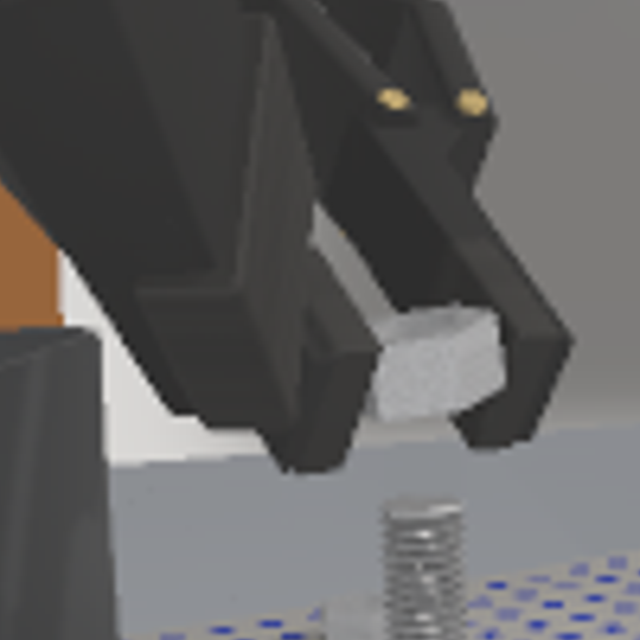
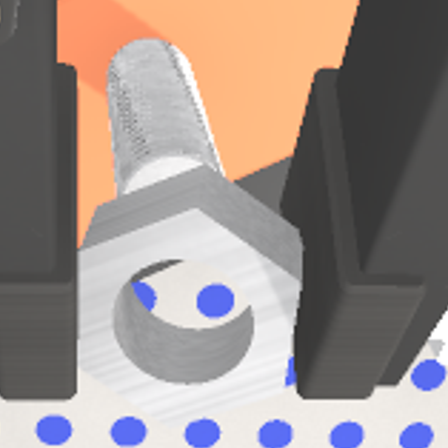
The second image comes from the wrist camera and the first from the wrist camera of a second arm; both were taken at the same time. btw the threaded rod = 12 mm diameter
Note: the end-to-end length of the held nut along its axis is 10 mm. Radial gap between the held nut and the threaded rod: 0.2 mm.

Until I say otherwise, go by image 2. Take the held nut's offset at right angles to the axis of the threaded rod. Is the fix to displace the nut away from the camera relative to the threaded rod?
No
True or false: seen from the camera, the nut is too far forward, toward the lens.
False
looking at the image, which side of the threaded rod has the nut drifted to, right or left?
right
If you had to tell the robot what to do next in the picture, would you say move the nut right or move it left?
I'd say move it left.
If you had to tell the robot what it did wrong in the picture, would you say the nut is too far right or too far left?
I'd say it's too far right.
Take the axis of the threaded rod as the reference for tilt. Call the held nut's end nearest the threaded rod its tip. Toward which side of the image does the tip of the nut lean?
Right
